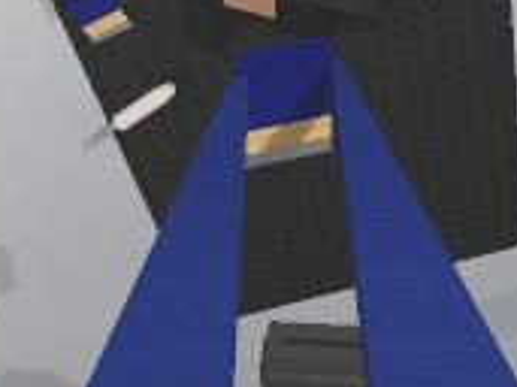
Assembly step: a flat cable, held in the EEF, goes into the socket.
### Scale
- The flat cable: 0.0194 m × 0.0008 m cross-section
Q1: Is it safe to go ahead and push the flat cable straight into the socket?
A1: Not yet. Tilt the flat cable's tail end 2 degrees further from the camera, pivoting on its tip. Turn it 20 degrees clockwise, as seen from its tail end. Move the flat cable 7.4 mm to the right and 4.7 mm nearer to the camera. Then guide it straight in.
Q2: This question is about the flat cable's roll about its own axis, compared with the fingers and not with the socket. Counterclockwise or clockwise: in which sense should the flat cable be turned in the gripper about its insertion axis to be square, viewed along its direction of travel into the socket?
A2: Clockwise
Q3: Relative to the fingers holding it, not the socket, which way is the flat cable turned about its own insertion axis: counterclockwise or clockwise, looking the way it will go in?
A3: Counterclockwise
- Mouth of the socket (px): (323, 341)
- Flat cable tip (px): (288, 158)
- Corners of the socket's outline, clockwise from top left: (283, 335), (365, 340), (365, 348), (282, 343)
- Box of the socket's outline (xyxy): [282, 335, 365, 348]
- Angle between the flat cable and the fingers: 88 degrees
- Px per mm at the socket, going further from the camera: 3.7
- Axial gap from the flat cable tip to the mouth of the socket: 55.7 mm
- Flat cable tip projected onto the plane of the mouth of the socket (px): (294, 325)
